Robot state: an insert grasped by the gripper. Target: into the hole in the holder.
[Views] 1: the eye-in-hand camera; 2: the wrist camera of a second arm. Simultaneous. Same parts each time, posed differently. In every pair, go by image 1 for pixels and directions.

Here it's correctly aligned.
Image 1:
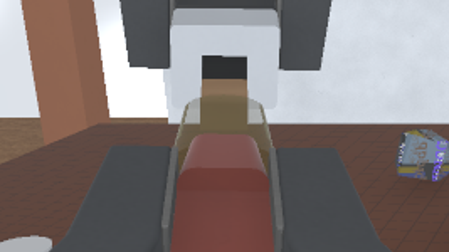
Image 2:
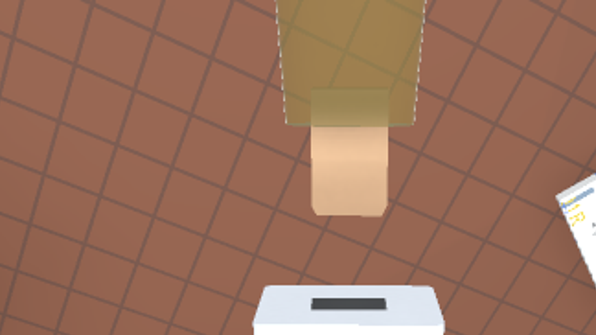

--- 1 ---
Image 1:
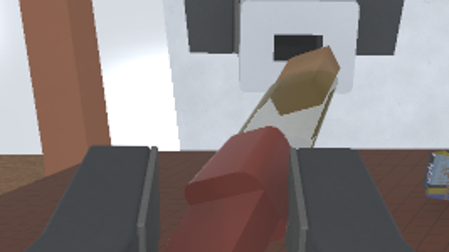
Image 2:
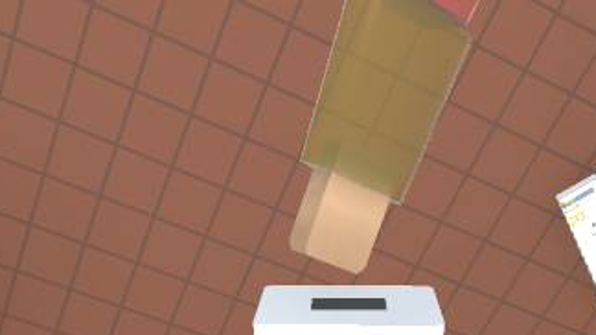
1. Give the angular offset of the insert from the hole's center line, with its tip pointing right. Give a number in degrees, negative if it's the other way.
23
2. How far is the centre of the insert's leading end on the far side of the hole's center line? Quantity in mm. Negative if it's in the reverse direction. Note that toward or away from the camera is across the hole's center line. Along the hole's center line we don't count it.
1.3
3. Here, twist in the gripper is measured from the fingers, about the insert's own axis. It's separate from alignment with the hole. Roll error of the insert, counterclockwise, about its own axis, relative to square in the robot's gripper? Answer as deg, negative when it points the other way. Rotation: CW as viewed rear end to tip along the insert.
31
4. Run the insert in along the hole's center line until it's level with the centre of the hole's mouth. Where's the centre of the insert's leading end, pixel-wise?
(313, 52)
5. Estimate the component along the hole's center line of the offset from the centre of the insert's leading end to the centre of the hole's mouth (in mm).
3.9 mm

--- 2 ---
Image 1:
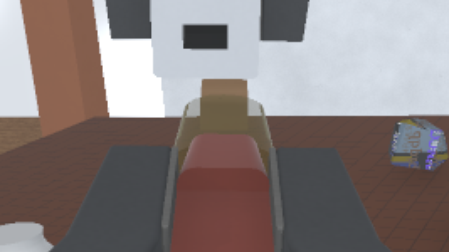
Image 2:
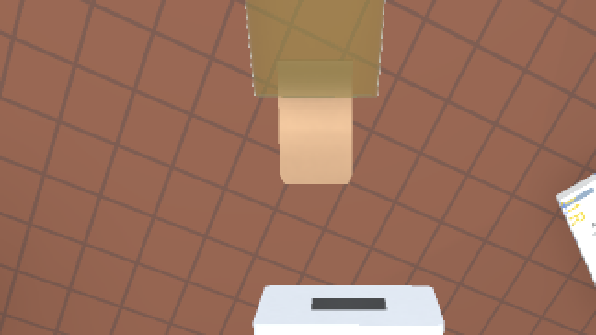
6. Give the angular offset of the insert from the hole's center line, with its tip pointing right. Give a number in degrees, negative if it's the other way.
0
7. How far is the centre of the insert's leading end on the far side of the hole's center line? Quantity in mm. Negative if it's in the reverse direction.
4.4
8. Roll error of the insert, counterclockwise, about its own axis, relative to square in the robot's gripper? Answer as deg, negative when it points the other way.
0
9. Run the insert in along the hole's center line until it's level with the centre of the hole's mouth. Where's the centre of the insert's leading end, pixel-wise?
(224, 63)
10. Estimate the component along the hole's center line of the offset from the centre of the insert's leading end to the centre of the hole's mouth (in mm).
10.8 mm

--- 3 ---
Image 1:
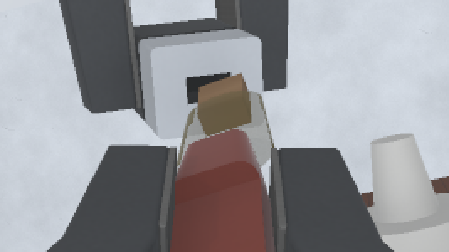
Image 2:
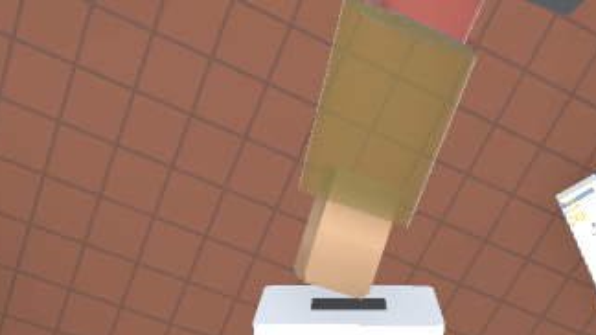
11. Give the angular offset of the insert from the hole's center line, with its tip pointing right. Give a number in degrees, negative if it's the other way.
18
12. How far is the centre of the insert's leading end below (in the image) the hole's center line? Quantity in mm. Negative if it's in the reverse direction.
-0.1
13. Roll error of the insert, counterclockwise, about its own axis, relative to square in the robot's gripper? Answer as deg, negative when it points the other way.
21
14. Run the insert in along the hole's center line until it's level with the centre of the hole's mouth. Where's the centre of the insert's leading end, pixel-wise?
(221, 86)
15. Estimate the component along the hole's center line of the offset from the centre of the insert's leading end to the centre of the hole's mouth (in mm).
1.6 mm
